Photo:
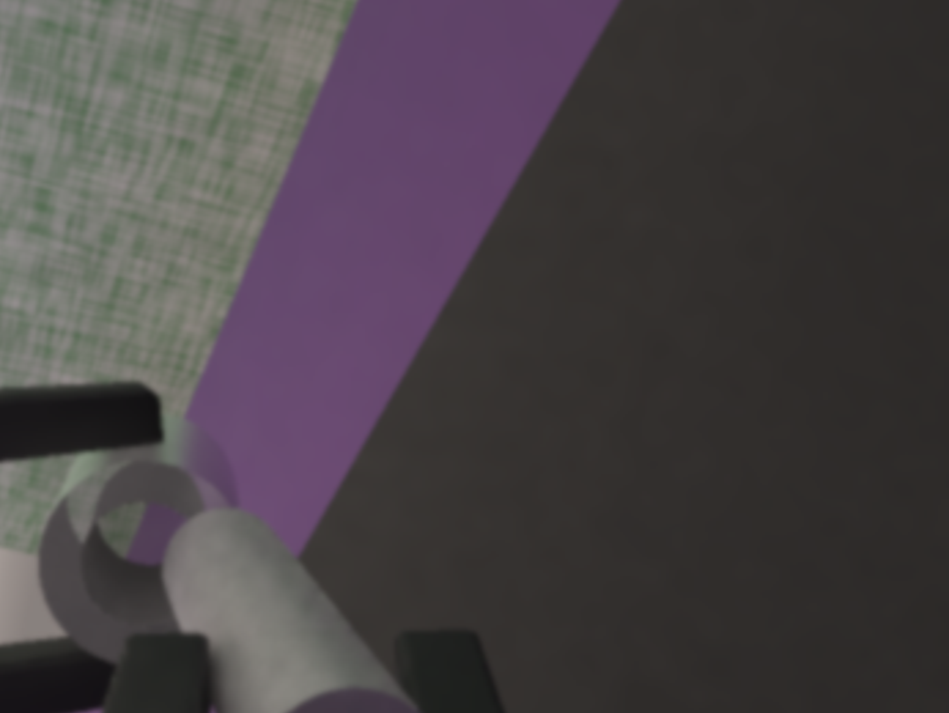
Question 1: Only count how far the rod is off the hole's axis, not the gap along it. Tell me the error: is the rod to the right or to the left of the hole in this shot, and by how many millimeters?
To the right, 8.1 millimeters
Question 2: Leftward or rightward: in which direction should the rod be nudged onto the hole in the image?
Leftward
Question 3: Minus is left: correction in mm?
-8.1 mm
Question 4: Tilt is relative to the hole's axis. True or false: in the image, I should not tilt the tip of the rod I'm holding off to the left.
True
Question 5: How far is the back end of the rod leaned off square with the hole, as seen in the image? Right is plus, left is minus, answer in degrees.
5°
